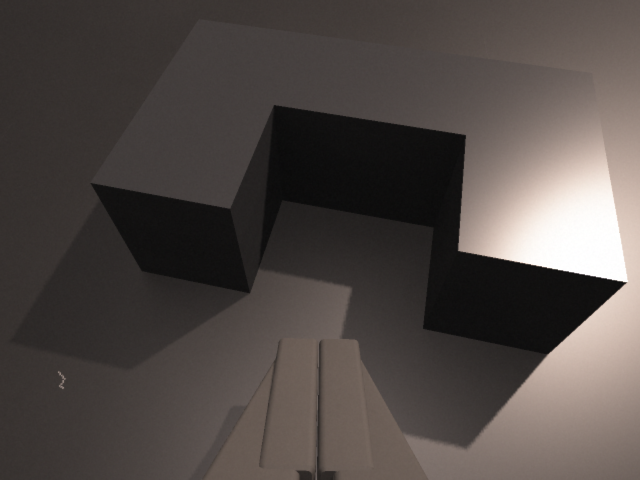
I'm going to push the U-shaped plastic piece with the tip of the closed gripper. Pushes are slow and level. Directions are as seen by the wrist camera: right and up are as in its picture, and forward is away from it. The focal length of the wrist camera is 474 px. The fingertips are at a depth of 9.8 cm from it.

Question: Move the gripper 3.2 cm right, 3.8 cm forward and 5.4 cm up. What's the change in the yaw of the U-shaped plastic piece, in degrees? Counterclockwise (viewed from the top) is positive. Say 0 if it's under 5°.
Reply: 19

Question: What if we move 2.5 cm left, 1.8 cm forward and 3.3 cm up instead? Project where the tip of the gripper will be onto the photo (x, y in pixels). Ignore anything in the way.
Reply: (216, 208)
